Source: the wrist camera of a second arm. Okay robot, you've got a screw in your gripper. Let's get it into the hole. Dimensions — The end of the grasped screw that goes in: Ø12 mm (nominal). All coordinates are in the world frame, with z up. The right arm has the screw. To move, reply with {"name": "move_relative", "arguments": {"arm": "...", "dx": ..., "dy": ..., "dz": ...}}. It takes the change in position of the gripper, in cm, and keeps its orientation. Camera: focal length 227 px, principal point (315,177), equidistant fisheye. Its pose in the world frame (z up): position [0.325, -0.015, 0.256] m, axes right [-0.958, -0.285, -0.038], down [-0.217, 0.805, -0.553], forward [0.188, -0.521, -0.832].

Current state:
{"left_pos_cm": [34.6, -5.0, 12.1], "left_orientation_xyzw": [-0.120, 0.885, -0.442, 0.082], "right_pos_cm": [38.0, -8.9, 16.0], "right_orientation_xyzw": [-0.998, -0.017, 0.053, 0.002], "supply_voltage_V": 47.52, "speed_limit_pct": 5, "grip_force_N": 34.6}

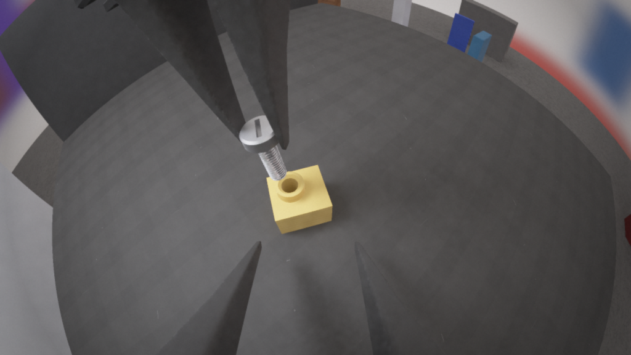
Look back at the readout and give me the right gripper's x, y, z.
[38.0, -8.9, 16.0]
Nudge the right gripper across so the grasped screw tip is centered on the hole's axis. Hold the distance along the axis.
{"name": "move_relative", "arguments": {"arm": "right", "dx": -0.6, "dy": 0.0, "dz": 0.0}}
